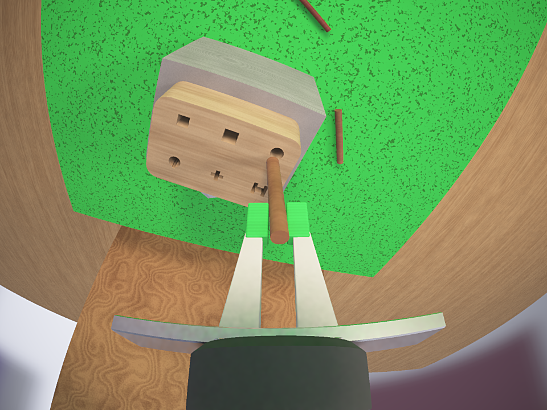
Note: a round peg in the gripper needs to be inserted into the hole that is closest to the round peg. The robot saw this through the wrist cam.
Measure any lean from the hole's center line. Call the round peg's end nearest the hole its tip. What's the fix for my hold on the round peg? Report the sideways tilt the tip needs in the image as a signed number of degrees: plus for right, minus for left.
5°
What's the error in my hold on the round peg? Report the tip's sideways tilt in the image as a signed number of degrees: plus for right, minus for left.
-5°
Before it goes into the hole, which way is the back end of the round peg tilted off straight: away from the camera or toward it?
The back end is tilted 7° toward the camera.
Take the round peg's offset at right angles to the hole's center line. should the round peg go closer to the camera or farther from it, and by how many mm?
closer to the camera, 5.0 mm
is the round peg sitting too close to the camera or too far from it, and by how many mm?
too far from the camera, 5.0 mm
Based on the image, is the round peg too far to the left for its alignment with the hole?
Yes
